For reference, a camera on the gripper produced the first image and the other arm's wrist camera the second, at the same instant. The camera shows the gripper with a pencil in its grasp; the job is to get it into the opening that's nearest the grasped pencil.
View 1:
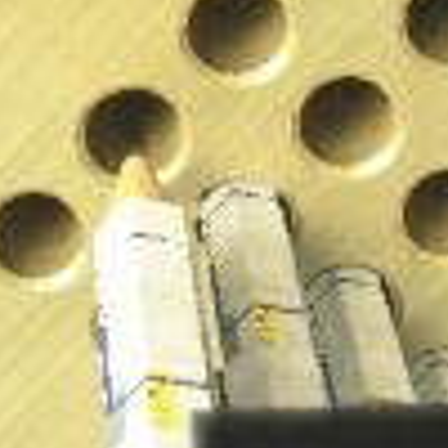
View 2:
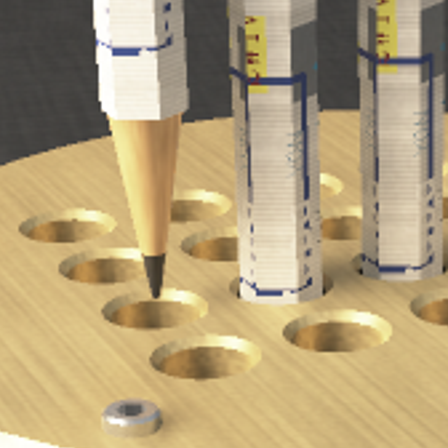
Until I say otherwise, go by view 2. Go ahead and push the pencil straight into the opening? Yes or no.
Yes. It's lined up and straight, so guide it straight in.
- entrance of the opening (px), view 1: (134, 138)
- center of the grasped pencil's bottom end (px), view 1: (134, 146)
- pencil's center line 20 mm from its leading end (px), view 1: (145, 245)
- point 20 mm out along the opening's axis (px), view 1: (143, 235)
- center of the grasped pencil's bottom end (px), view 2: (156, 296)
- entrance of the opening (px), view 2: (155, 308)
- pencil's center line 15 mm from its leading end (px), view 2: (147, 152)
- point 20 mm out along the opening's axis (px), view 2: (142, 116)
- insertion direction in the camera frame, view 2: [0.03, 0.87, 0.50]
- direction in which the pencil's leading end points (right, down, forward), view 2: [0.03, 0.87, 0.49]
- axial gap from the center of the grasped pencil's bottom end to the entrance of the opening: 1.3 mm
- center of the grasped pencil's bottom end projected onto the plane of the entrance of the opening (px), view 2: (157, 309)
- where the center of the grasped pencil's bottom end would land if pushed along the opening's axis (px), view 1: (133, 140)
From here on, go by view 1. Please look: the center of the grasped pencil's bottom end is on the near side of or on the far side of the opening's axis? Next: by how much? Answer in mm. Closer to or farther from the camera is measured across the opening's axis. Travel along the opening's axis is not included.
0.3 mm to the far side
